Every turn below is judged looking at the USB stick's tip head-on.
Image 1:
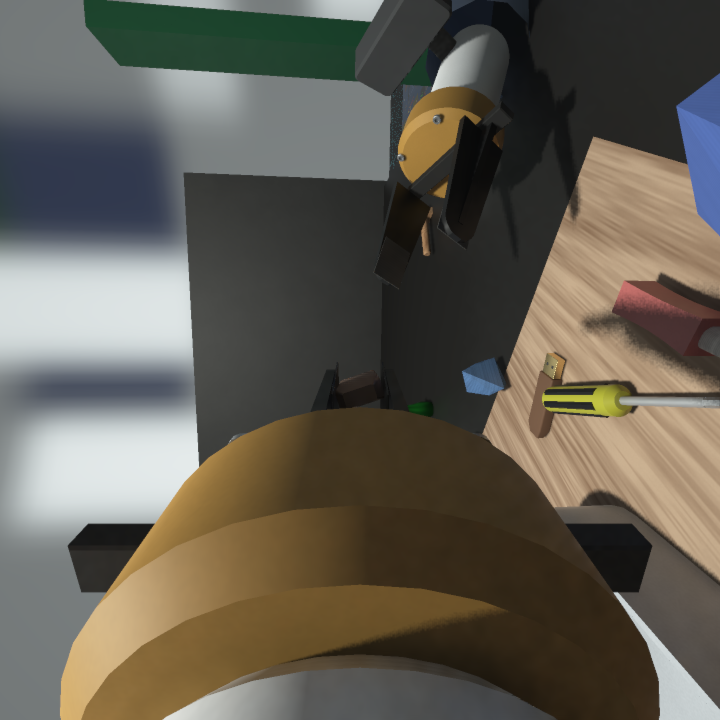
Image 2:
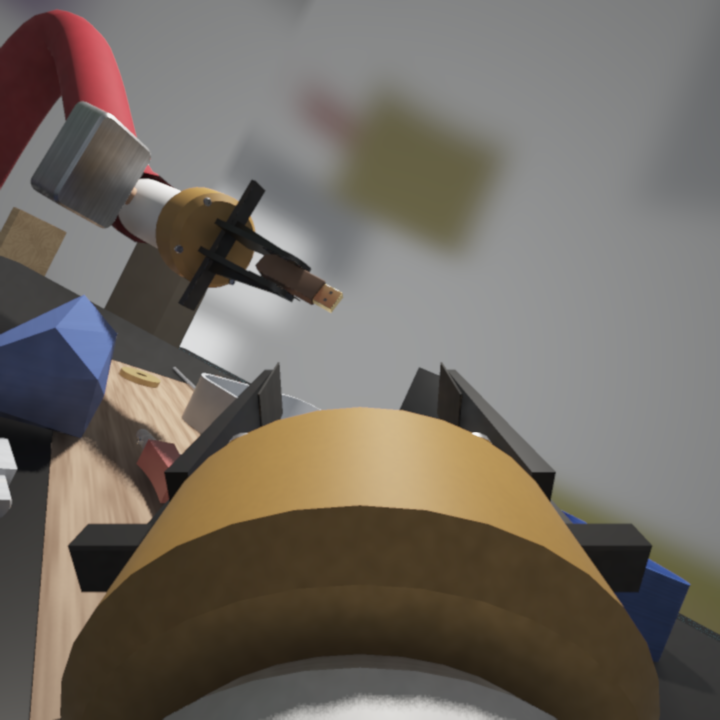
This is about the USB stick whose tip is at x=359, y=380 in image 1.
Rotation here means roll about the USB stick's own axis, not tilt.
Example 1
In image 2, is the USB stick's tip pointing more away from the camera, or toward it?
toward

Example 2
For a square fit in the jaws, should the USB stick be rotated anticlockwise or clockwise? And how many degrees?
19 deg anticlockwise
